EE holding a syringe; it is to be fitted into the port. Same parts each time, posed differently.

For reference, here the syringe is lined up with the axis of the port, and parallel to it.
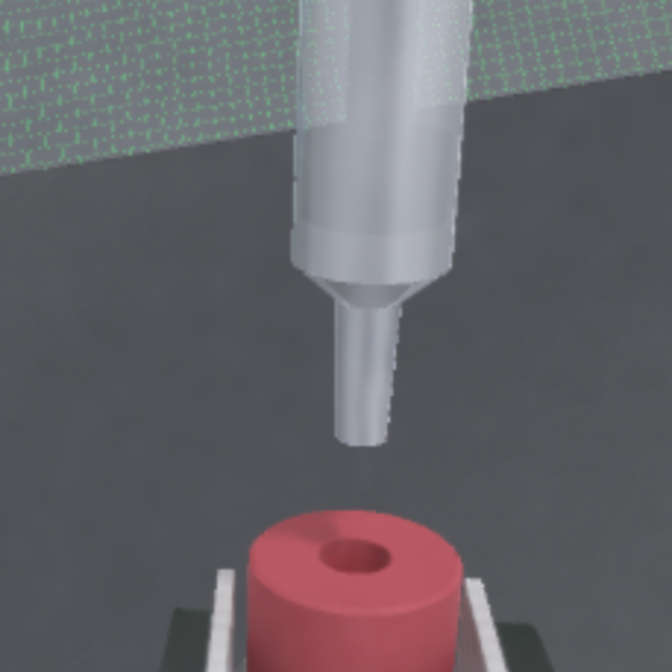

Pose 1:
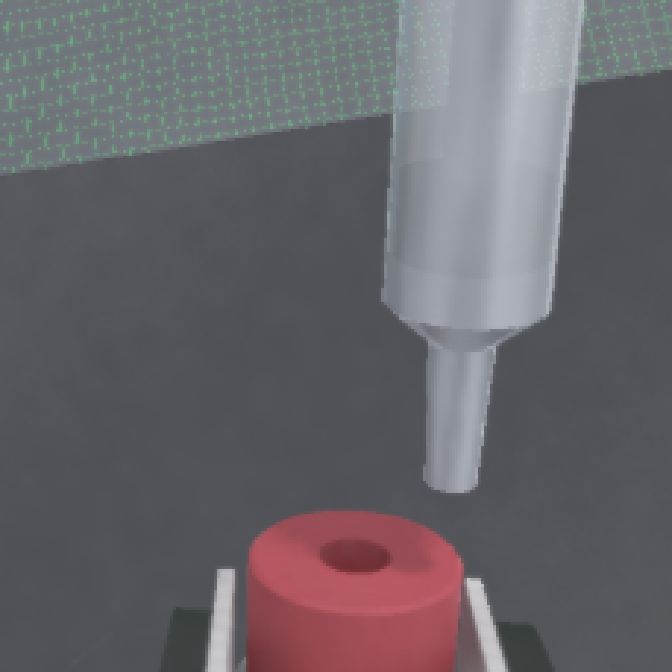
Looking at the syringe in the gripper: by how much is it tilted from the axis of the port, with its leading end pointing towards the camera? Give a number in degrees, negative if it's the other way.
0.0
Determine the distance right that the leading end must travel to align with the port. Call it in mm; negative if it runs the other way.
-7.1
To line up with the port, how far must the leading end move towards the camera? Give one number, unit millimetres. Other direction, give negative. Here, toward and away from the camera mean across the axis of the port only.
-3.0
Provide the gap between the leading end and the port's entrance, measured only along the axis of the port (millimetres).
8.9 mm

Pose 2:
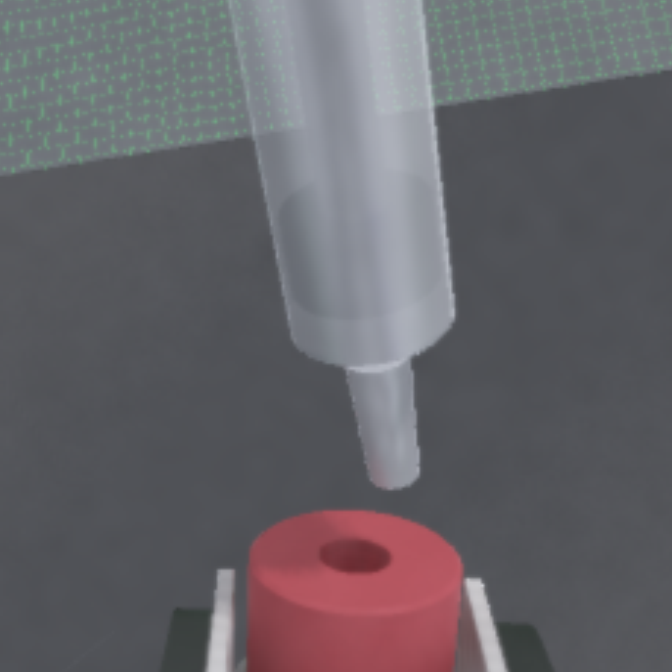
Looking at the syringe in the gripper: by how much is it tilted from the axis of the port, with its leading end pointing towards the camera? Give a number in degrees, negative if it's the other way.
-13.9
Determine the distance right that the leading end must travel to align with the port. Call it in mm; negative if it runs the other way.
-2.7
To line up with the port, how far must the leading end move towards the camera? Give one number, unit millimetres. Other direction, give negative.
-1.3
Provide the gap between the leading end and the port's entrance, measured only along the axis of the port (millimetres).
8.4 mm

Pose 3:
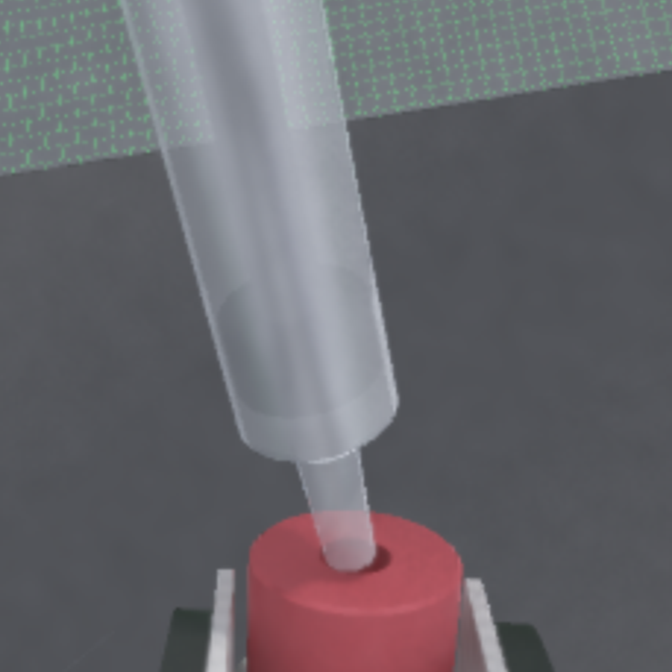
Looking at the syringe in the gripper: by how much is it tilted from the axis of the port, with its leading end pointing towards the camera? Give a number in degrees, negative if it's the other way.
-14.3
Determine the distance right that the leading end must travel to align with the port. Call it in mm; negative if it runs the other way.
0.4
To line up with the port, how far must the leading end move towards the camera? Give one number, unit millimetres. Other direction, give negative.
-3.2
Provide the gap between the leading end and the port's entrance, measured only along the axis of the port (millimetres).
1.9 mm
